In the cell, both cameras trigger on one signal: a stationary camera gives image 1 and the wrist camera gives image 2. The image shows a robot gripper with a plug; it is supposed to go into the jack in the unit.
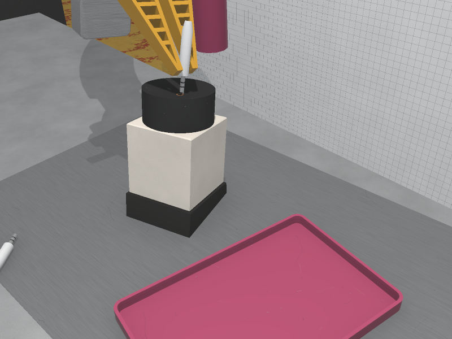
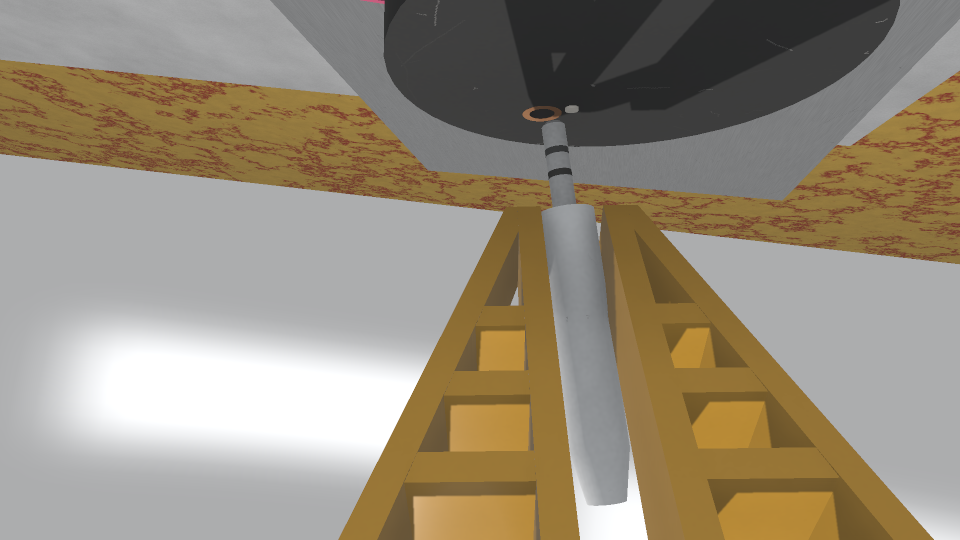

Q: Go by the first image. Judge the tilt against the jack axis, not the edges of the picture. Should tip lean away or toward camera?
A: away

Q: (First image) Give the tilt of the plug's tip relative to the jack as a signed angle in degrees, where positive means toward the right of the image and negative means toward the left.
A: -4.6°

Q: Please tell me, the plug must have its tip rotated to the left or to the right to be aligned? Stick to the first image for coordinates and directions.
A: To the right.

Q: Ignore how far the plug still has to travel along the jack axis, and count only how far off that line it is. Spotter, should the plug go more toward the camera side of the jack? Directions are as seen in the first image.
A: Yes

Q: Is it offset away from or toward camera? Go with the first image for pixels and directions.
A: Away

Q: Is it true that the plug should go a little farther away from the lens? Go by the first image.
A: No

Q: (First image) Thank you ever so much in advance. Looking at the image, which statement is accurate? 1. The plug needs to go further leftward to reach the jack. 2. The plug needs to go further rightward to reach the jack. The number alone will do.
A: 1

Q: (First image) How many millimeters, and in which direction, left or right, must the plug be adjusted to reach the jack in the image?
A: 1.3 mm, left

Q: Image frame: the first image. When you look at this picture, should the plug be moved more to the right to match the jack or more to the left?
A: left
